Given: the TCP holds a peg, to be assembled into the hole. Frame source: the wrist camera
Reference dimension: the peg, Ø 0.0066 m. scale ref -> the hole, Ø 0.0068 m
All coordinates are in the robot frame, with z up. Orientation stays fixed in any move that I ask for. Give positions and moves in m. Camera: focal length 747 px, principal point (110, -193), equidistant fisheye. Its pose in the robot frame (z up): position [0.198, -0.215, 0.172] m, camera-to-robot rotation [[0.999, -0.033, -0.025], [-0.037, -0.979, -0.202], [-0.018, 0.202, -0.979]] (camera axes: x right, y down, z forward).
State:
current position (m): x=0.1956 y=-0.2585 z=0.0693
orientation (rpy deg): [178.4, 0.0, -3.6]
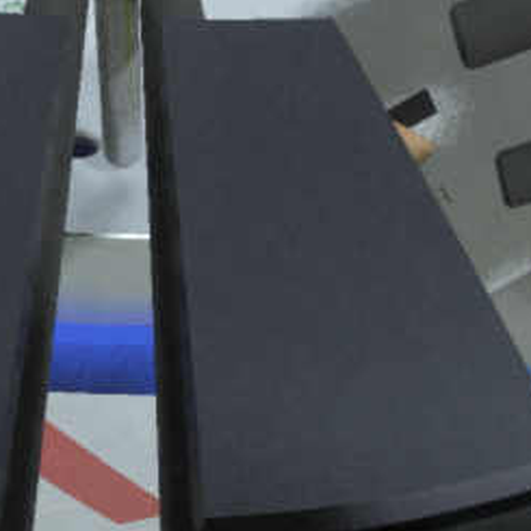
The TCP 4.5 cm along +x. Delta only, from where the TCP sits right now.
x=0.0450 y=0.0000 z=0.0000
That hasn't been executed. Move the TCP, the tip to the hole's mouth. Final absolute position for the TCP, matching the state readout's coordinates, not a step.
x=0.1875 y=-0.2606 z=0.0609
